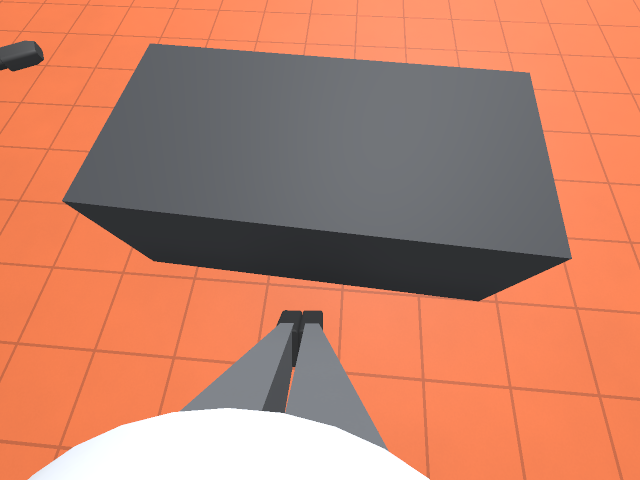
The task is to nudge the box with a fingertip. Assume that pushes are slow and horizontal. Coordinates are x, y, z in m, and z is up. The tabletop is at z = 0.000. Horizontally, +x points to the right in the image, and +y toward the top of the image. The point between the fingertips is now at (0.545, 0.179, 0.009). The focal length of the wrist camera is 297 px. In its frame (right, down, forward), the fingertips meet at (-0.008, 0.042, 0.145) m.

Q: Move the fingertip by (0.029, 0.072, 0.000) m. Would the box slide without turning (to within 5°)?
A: No

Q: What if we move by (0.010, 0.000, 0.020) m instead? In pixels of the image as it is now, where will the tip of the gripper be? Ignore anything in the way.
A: (323, 318)

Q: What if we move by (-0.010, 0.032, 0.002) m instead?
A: (284, 262)

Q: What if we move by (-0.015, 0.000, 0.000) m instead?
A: (272, 325)

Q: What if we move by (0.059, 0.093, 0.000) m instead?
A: (403, 168)
